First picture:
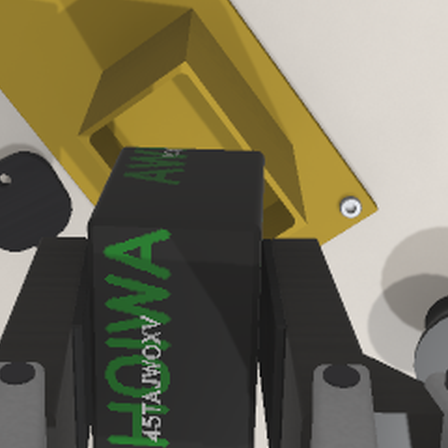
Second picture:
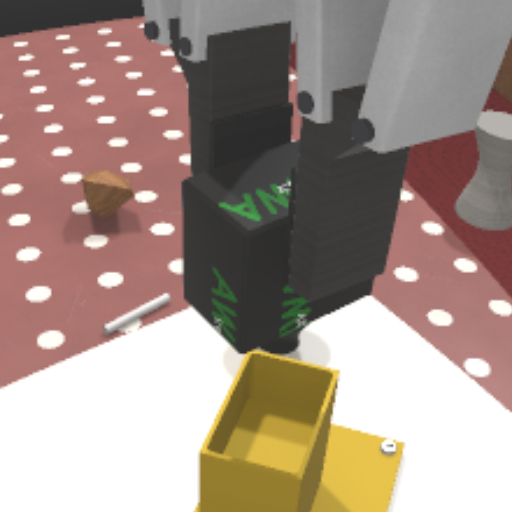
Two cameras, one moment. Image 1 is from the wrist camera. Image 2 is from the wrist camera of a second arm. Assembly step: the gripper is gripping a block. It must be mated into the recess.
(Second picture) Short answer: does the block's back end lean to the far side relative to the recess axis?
no
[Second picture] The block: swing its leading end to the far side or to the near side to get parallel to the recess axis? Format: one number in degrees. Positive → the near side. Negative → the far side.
+3
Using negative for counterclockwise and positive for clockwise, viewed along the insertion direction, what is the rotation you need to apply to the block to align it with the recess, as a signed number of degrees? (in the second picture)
-36°
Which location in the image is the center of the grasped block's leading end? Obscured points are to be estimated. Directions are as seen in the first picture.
(191,257)
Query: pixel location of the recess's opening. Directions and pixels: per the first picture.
(193,181)
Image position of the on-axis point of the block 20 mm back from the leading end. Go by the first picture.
(181,304)
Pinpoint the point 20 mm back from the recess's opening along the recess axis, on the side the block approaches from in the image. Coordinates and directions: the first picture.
(190,216)
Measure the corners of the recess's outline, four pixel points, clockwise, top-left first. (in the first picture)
(86,138), (184,70), (298,223), (201,284)
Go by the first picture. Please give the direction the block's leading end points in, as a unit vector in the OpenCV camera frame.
[0.12, -0.32, 0.94]
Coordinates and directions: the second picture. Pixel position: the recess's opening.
(273,409)
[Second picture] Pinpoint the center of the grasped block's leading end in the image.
(278,296)
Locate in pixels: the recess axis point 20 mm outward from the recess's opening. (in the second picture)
(278,357)
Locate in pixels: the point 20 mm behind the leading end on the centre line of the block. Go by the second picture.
(284,234)
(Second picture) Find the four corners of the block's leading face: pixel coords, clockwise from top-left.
(186,299), (310,246), (368,294), (242,354)
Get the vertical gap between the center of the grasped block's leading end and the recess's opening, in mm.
41
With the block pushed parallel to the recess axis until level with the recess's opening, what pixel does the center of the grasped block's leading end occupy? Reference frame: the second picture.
(269,408)
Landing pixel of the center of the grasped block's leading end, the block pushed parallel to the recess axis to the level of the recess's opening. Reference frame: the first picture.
(196,177)
